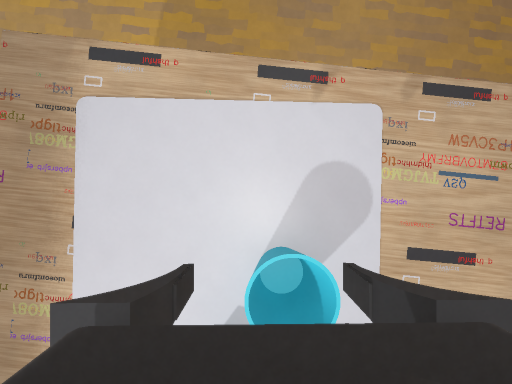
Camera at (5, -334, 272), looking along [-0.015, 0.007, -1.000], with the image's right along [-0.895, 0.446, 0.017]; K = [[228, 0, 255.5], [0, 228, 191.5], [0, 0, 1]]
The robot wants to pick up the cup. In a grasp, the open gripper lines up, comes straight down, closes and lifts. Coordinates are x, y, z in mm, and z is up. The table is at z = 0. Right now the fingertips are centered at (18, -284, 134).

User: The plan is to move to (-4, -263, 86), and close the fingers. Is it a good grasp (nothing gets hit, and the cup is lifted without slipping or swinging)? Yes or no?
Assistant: No

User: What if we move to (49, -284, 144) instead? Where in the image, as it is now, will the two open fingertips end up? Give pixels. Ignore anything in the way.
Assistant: (139, 309) and (300, 307)

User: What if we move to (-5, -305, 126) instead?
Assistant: (215, 225) and (355, 225)
